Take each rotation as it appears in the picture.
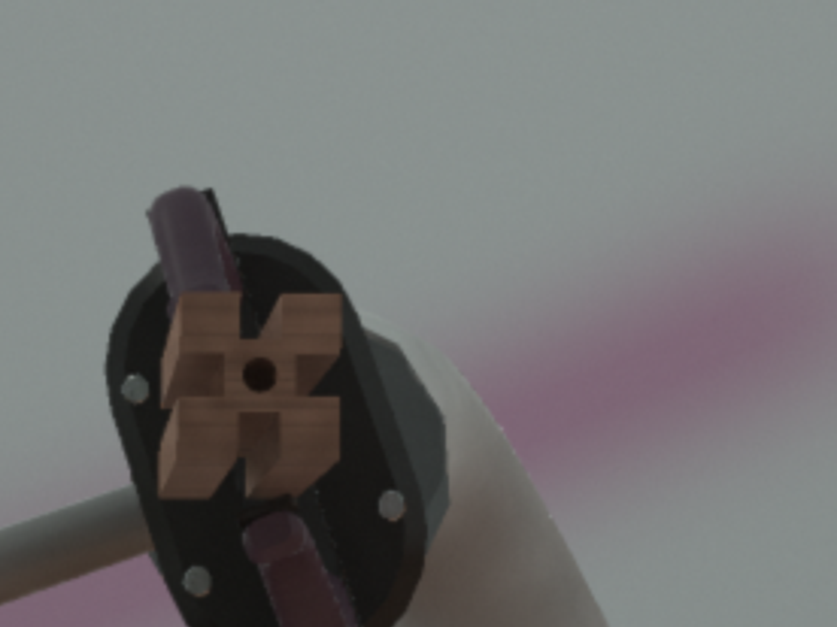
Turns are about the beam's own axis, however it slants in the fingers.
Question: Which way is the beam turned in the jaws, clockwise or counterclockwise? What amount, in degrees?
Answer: Clockwise, 20.0°
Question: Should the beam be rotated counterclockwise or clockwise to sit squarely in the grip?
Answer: Counterclockwise
